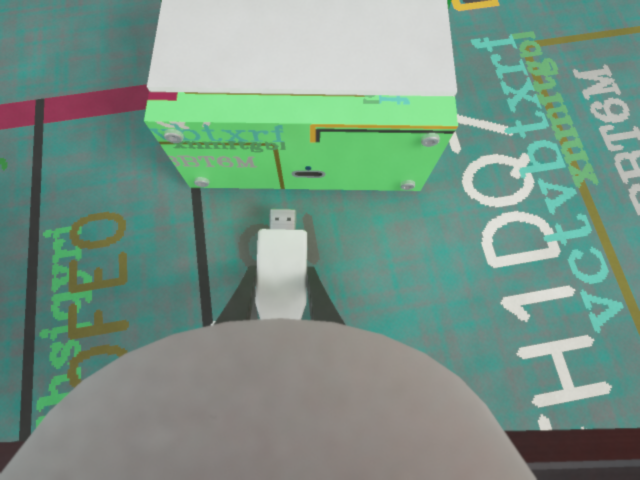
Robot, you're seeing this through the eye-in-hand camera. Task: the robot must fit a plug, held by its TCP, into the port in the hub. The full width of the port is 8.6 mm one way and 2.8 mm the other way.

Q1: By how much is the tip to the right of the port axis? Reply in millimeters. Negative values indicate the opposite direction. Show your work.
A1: Tip at (283, 209), port at (308, 174)
Gap along the axis ≈ 10.0 mm
Pushed straight in, it lands at (284, 180)
Its miss has a component of 23.9 px to the left
Scale that way ≈ 3.18 px/mm
Offset = 23.9 / 3.18 = 7.5 mm
Answer: -7.5
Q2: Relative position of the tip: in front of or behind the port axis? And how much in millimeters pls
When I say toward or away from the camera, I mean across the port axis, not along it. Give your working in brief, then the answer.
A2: Tip at (283, 209), port at (308, 174)
Gap along the axis ≈ 10.0 mm
Pushed straight in, it lands at (284, 180)
Its miss has a component of 7.8 px away from the viewer
Scale that way ≈ 1.45 px/mm
Offset = 7.8 / 1.45 = 5.4 mm
Answer: behind, 5.4 mm
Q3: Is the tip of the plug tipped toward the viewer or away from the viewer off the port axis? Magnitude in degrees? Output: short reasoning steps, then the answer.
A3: If it were straight, the plug would be seen about 68° from end-on
It's seen about 75° from end-on
Its back end leans 75 - 68 = 7° away from the viewer, so its tip points toward the viewer
Answer: toward, 7°
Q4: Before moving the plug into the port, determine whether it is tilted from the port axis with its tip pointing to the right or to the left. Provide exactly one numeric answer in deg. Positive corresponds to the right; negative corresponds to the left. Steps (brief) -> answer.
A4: Tip at (283, 209)
30 mm back along its center line: (280, 306)
If it were straight, that would be at (279, 305)
The difference has a component of 1.5 px to the right
At about 3.41 px/mm, that's 1.5 / 3.41 = 0.4 mm
Its back end leans asin(0.4 / 30) = 1° that way, so its tip points to the left
Answer: -1
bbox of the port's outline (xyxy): [294, 171, 322, 176]
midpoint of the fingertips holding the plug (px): (281, 271)
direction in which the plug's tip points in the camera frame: [0.00, -0.98, 0.19]
